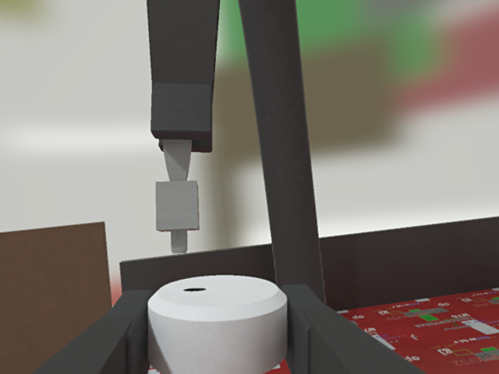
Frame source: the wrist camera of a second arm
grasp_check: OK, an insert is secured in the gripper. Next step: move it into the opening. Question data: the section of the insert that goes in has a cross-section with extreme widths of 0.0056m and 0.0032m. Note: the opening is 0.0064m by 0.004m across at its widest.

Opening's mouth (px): (194, 289)
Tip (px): (179, 253)
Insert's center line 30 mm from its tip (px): (177, 168)
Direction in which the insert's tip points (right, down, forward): [0.06, 0.98, -0.18]
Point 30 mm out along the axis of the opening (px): (194, 181)
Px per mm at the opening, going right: 3.7
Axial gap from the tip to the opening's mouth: 6.7 mm
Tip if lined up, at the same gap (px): (194, 265)
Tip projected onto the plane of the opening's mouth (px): (179, 273)
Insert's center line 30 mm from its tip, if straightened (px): (179, 166)
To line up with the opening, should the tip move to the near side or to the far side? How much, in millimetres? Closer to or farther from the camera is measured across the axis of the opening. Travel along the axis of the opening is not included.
Near side, 22.8 mm
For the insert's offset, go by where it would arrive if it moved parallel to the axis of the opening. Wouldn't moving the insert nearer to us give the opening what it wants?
Yes
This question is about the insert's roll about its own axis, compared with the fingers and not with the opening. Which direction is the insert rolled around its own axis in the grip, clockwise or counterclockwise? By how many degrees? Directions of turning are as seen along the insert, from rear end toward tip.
Can't tell exactly from this view: probably between 9° clockwise and 19° counterclockwise. A closer look or another angle would help.
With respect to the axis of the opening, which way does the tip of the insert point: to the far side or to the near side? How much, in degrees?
Near side, 8°
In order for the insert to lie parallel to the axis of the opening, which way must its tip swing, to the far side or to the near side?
Far side
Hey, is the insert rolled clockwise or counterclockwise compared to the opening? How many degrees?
Unclear from this view: probably between 9° clockwise and 19° counterclockwise. A closer look or another angle would help.
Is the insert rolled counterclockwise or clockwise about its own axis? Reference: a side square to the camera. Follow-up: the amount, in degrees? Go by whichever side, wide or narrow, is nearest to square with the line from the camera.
Can't tell exactly from this view: probably between 20° clockwise and 9° counterclockwise. I'd look again from closer, or from another side.
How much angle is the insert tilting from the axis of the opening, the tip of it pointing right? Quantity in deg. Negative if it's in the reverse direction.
1
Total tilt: 8°
